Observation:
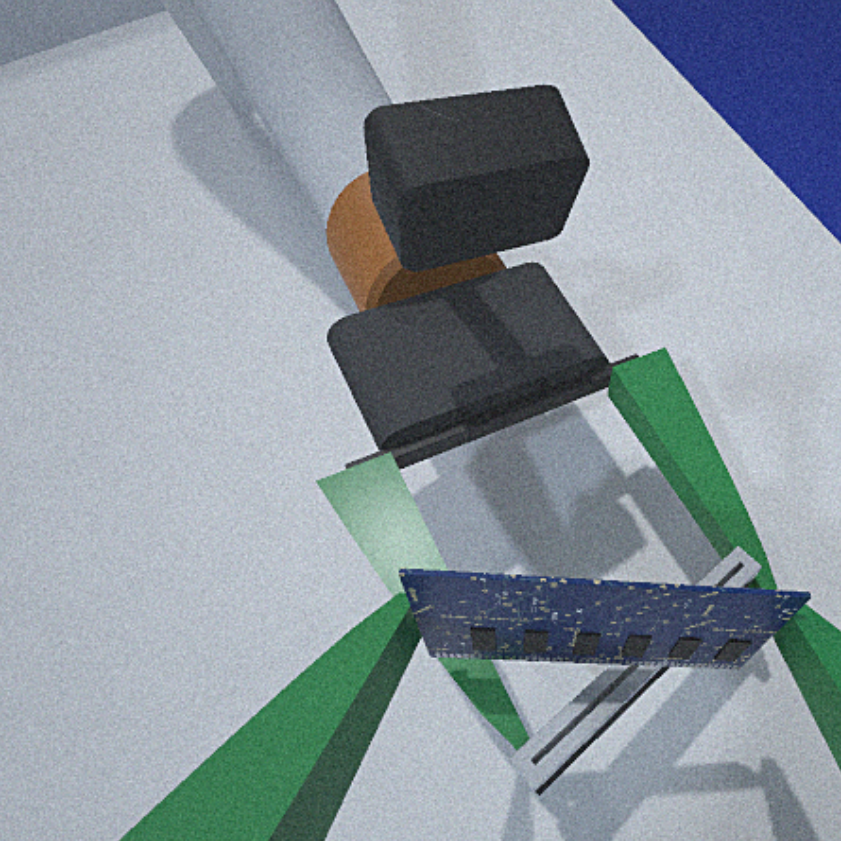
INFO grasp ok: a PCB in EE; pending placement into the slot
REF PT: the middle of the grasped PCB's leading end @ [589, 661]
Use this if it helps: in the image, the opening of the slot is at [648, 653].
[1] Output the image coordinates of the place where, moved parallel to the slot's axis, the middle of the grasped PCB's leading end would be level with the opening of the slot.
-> [588, 666]
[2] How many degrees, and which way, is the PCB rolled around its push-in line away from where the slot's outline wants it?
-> 43° clockwise.
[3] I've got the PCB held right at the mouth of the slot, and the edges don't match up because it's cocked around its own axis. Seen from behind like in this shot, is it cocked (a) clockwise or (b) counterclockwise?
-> a
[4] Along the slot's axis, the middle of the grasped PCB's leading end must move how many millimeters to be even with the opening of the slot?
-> 6.6 mm
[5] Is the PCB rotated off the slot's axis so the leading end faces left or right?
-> left
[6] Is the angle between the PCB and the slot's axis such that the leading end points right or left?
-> left
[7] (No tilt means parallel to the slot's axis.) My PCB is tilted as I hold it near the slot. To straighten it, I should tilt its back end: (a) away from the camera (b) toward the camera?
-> b
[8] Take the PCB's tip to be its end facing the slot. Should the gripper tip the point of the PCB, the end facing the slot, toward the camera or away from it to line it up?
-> Away from it
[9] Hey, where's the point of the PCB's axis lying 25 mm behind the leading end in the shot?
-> [599, 629]
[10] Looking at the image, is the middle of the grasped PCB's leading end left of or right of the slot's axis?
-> left
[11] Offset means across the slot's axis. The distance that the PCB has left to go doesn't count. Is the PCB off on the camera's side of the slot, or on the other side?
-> the camera's side
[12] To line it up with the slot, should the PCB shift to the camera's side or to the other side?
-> the other side
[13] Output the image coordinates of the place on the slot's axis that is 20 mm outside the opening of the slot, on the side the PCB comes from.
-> [655, 633]
